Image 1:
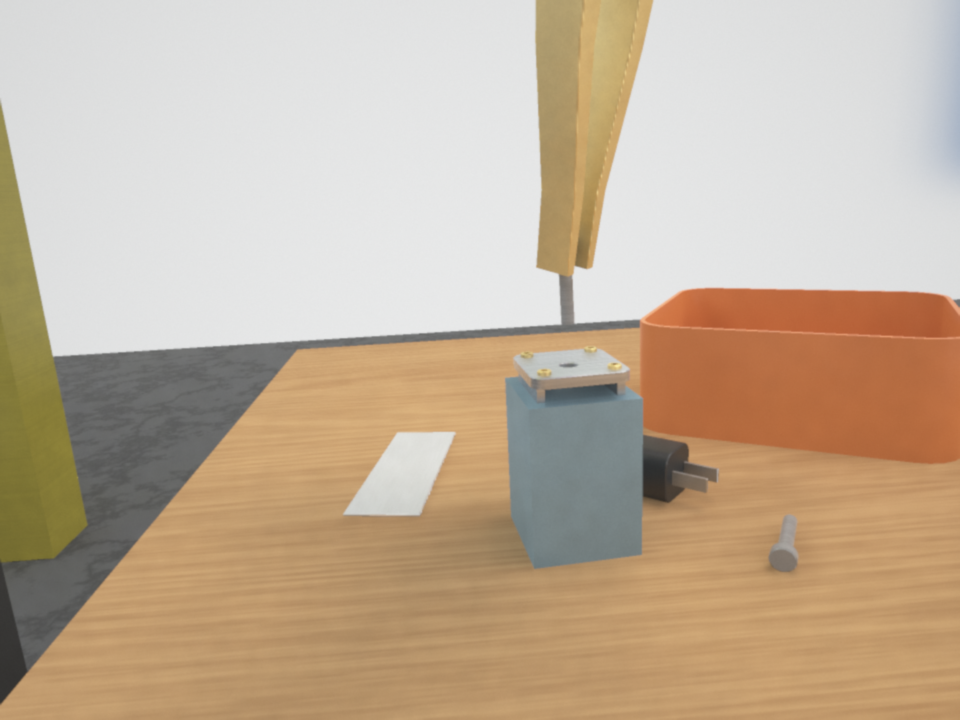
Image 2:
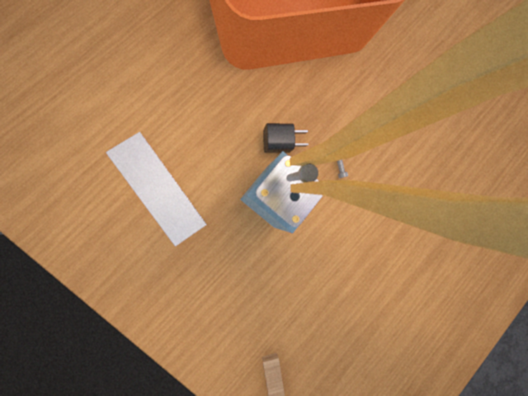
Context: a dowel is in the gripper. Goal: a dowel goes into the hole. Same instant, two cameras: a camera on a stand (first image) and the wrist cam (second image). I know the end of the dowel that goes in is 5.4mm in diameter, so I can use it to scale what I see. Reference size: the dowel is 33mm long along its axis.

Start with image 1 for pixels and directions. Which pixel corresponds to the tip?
[567, 323]
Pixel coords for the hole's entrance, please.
[568, 364]
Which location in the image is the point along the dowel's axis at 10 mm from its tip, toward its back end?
[566, 298]
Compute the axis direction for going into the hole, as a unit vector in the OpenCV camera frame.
[0.05, 0.97, 0.24]
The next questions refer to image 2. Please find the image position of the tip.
[290, 177]
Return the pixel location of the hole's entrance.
[294, 196]
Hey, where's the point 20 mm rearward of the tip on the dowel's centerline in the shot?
[300, 175]
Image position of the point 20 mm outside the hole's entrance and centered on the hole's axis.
[304, 194]
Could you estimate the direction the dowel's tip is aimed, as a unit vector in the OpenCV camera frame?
[-0.17, -0.05, 0.98]
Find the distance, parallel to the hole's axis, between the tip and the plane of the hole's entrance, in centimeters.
1.4 cm
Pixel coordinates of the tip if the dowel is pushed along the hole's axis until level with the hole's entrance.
[284, 180]
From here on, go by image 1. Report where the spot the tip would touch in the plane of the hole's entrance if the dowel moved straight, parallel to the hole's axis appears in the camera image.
[568, 356]
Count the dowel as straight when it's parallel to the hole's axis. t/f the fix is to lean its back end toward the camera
false
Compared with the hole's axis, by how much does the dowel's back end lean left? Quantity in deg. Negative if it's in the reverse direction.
1.6
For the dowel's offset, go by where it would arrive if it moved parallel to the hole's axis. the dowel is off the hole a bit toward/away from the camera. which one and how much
away, 13 mm
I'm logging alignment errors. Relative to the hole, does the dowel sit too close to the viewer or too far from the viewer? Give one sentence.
It sits too far from the viewer.
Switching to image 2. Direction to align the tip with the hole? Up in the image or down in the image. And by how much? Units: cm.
Down, 1.3 cm
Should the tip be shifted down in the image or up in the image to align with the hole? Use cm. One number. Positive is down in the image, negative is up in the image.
1.3
